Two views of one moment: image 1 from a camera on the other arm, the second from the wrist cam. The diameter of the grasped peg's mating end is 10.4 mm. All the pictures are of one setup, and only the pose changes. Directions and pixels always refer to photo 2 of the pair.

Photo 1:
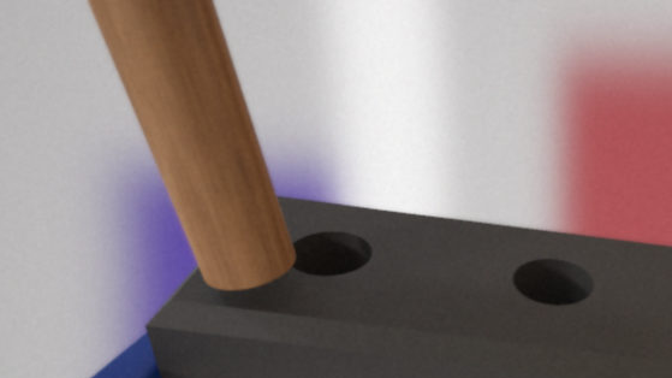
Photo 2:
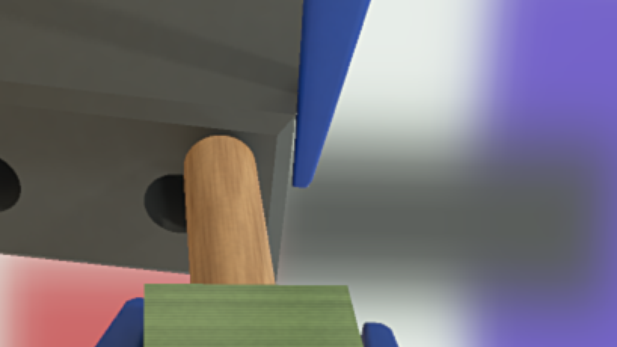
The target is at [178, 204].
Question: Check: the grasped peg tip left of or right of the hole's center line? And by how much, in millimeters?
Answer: right, 4.7 mm
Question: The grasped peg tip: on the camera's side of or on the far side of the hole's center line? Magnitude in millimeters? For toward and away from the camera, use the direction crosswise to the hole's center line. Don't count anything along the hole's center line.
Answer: camera's side, 9.8 mm
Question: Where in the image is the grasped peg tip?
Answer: [219, 167]
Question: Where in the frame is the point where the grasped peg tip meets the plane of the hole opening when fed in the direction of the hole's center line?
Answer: [221, 156]
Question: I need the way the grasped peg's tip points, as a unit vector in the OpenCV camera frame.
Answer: [-0.12, -0.66, 0.74]

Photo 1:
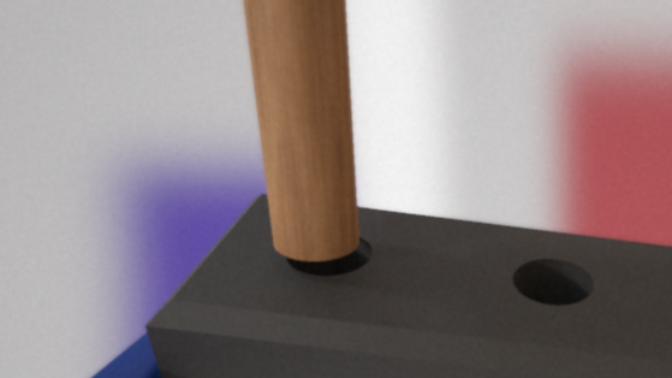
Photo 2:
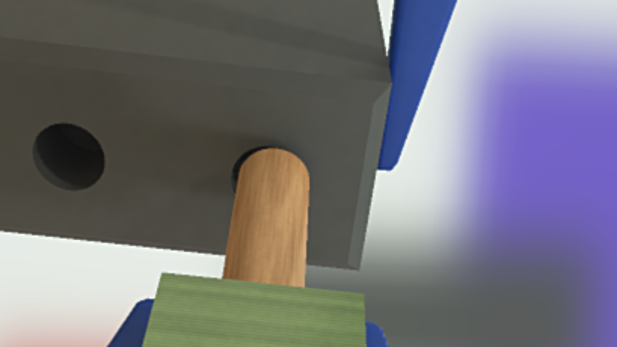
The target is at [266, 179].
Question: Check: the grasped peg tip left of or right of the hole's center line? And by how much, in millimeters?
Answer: right, 1.0 mm
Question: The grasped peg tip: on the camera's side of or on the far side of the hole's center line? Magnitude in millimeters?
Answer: camera's side, 1.1 mm
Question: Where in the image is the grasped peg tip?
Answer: [273, 180]
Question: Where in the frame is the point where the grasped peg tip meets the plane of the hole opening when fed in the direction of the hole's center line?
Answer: [274, 174]
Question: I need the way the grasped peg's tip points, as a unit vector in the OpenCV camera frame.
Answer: [0.03, -0.63, 0.78]

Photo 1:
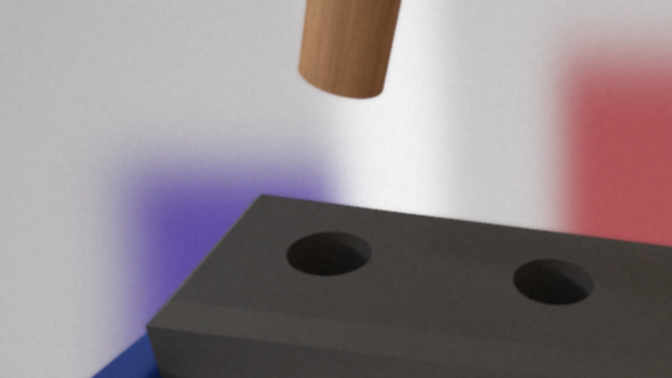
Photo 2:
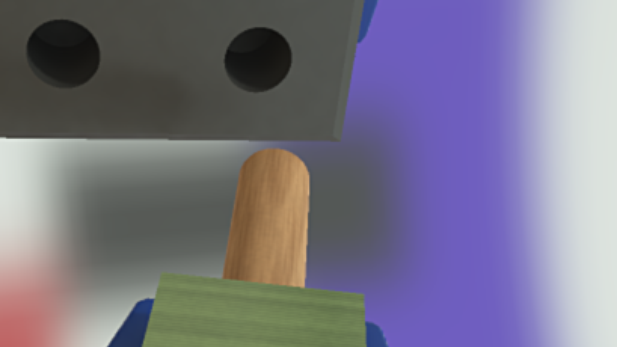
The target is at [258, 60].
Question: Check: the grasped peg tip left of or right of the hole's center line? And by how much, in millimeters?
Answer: left, 4.2 mm
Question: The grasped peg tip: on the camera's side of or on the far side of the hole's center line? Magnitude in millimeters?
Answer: far side, 8.7 mm
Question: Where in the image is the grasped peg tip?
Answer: [274, 180]
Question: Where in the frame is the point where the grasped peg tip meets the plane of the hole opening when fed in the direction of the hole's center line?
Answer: [251, 117]
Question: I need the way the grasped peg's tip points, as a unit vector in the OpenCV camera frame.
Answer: [0.03, -0.63, 0.78]
